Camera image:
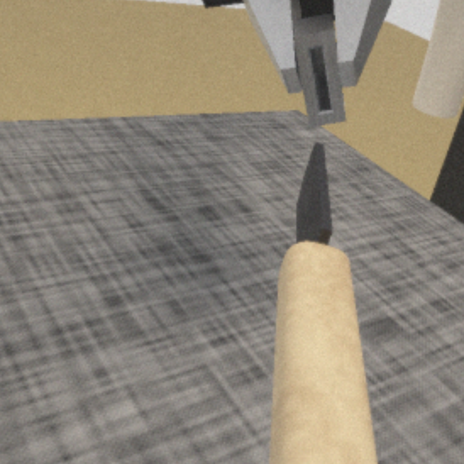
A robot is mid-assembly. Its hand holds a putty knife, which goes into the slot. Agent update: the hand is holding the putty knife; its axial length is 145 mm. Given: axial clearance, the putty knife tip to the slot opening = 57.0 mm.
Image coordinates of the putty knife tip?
(309, 164)

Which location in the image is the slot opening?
(320, 81)

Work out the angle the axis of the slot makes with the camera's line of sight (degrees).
14 deg

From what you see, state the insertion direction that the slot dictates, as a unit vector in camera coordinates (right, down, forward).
[0.01, -0.63, 0.78]

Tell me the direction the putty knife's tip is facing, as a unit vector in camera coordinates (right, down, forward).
[-0.03, -0.64, 0.77]

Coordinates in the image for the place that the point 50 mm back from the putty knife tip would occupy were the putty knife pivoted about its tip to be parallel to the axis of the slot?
(305, 244)

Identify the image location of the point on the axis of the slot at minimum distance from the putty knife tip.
(320, 130)

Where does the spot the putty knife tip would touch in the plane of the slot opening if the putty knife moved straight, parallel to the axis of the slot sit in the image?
(312, 109)

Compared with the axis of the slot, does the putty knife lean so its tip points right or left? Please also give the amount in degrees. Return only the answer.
Left, 2 deg

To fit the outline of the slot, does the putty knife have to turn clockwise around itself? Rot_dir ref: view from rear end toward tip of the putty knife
No

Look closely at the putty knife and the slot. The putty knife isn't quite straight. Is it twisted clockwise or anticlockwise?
clockwise

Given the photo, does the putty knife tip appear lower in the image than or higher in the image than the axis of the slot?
Lower

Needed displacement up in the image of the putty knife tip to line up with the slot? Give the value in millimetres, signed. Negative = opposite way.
10.4

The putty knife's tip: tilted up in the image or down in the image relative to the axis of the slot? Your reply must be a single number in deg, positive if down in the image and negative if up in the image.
-1
